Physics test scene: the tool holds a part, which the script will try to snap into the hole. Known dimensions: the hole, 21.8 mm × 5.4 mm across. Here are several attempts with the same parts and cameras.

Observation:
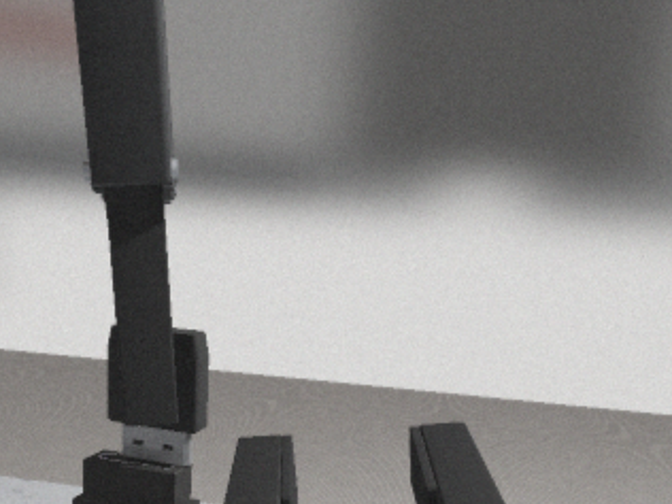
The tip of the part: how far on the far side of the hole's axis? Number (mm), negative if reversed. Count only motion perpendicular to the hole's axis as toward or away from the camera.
1
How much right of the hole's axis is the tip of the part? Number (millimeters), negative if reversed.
5
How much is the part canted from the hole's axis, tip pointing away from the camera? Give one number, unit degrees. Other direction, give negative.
3
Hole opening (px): (137, 460)

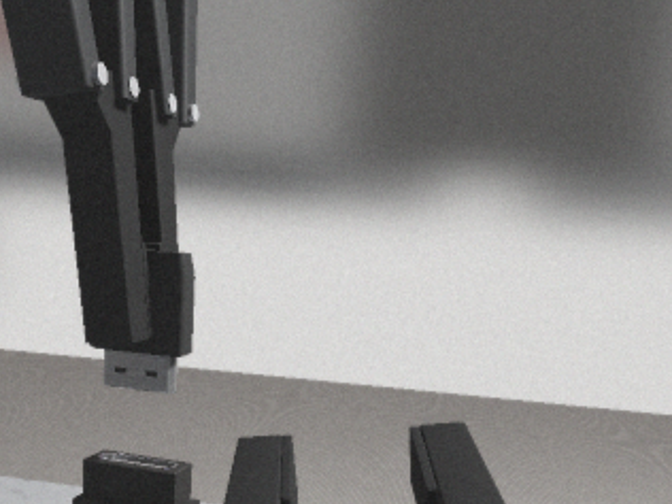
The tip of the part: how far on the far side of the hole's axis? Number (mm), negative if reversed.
0
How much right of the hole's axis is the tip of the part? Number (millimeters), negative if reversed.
0
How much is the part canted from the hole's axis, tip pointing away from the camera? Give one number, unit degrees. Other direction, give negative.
0
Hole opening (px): (137, 460)

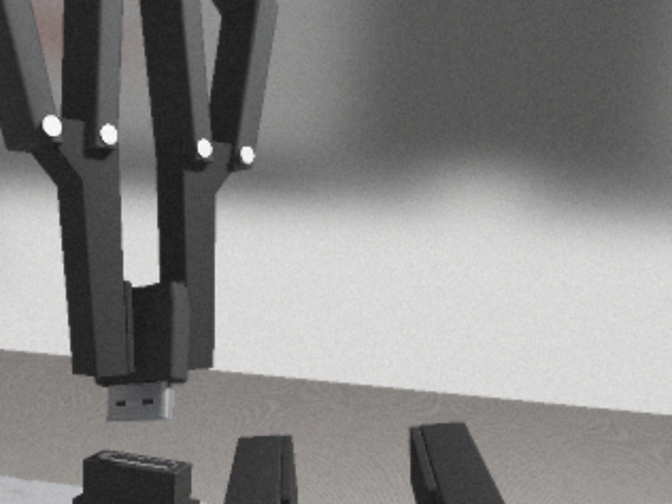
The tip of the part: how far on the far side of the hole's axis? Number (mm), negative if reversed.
0
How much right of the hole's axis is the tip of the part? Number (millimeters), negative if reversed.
0
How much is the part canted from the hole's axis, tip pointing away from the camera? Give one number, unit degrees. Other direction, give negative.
-20
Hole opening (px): (137, 460)

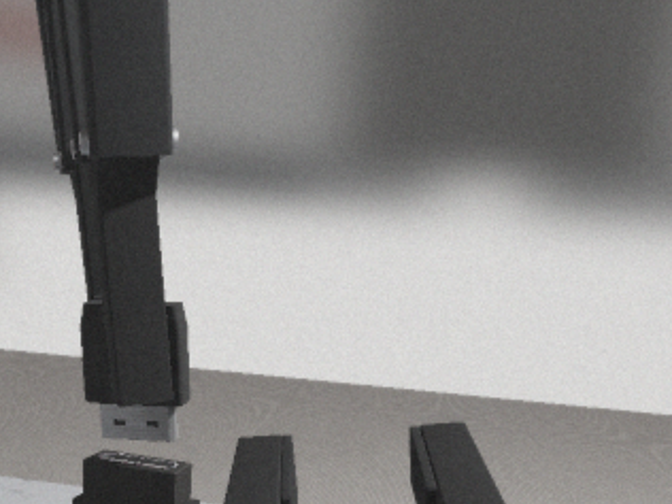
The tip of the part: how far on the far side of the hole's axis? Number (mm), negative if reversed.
-2
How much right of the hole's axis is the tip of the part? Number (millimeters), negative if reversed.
0
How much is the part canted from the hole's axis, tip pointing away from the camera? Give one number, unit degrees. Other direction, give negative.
3
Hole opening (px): (137, 460)

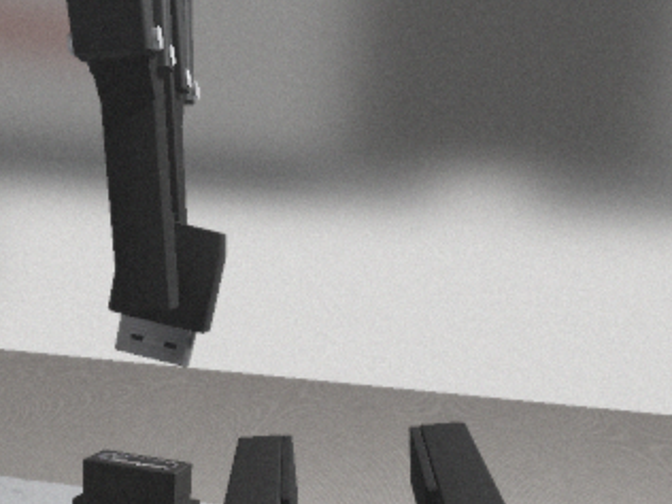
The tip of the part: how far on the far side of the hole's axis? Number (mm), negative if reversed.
4
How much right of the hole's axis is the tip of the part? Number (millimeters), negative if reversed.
3
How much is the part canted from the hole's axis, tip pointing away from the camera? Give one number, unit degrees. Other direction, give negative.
3
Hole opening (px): (137, 460)

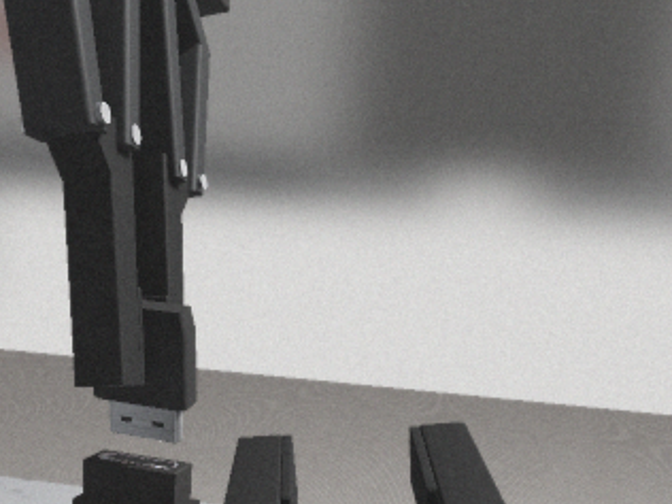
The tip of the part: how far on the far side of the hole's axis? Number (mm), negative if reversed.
-1
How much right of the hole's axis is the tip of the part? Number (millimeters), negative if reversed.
2
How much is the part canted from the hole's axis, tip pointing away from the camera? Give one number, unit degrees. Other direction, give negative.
10
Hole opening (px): (137, 460)

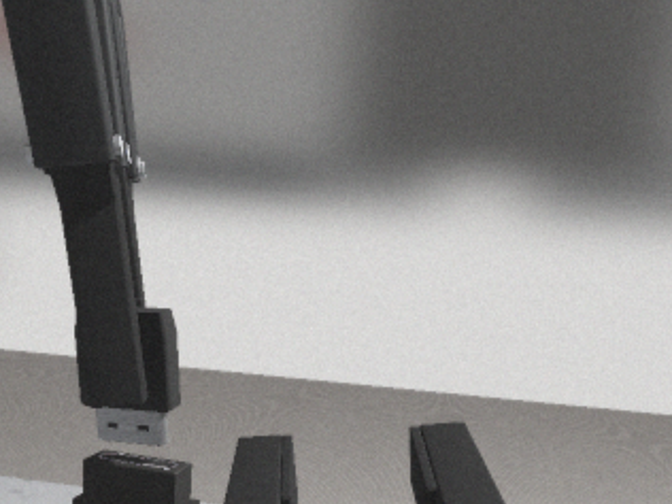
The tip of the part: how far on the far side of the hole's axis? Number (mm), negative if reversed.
2
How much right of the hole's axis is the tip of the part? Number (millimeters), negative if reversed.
-1
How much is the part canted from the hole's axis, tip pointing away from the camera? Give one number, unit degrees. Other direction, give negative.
4
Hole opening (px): (137, 460)

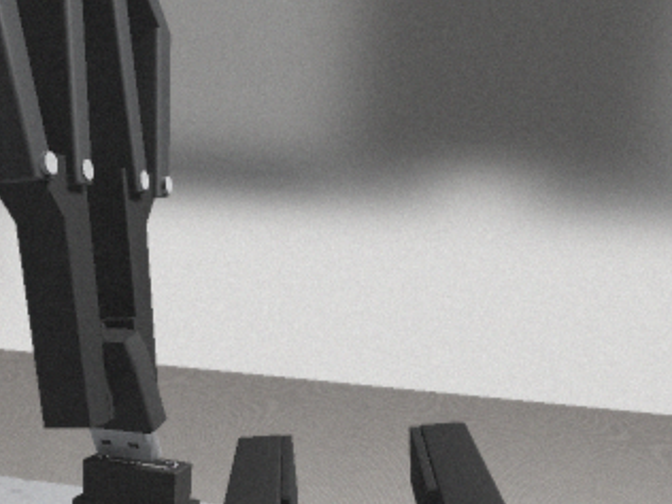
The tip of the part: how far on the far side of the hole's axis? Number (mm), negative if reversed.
1
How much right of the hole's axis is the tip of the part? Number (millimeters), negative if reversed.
-2
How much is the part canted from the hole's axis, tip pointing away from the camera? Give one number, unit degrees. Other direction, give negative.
15
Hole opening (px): (137, 460)
